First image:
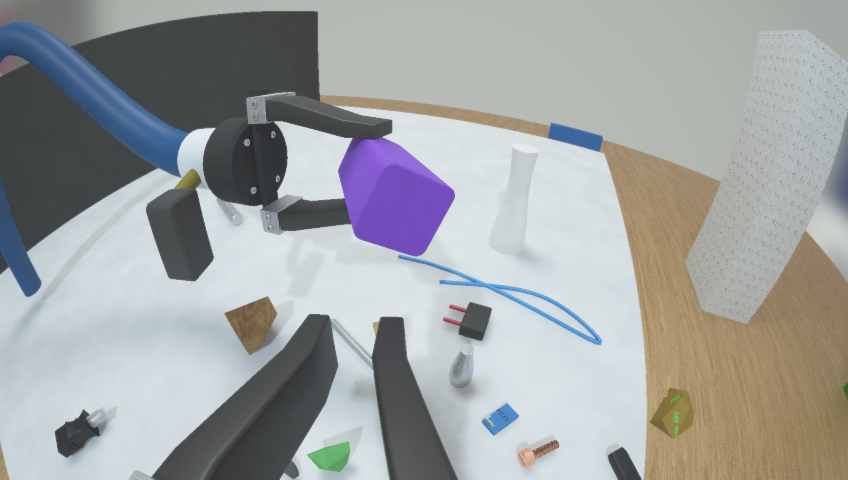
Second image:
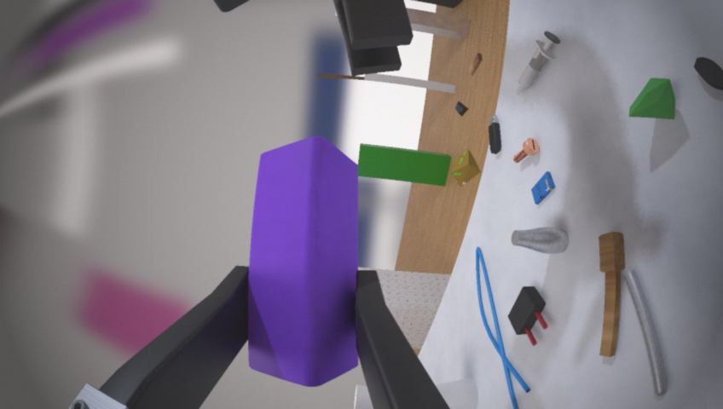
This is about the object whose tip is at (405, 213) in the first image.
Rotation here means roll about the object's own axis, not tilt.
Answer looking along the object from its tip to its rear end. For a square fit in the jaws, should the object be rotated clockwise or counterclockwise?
Counterclockwise
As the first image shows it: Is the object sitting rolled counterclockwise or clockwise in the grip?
Clockwise
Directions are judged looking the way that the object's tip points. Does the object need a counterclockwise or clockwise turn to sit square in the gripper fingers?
Clockwise
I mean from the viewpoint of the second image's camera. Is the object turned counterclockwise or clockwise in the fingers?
Counterclockwise
